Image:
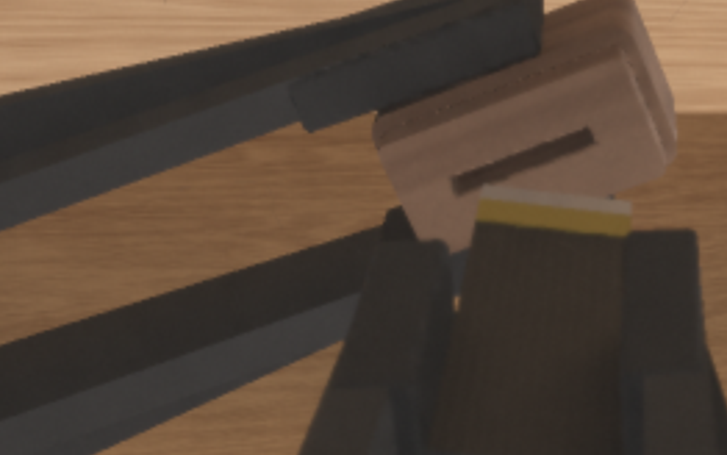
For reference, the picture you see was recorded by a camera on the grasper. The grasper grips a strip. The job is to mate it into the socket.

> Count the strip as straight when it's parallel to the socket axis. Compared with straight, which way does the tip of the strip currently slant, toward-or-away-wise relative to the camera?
Away from the camera
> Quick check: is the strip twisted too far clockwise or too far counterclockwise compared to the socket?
clockwise
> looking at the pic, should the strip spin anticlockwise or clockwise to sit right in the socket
anticlockwise
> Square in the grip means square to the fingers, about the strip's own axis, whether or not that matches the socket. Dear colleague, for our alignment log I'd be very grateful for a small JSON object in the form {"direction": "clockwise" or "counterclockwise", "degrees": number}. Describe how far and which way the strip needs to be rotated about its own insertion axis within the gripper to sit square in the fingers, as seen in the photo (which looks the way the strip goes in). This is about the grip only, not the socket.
{"direction": "counterclockwise", "degrees": 10}
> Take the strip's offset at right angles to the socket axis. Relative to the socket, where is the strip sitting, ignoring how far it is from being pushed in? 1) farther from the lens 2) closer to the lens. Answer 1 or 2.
2
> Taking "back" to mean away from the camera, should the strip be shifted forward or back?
back
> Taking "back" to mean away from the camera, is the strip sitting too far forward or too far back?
too far forward
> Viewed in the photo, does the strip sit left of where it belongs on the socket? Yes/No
No
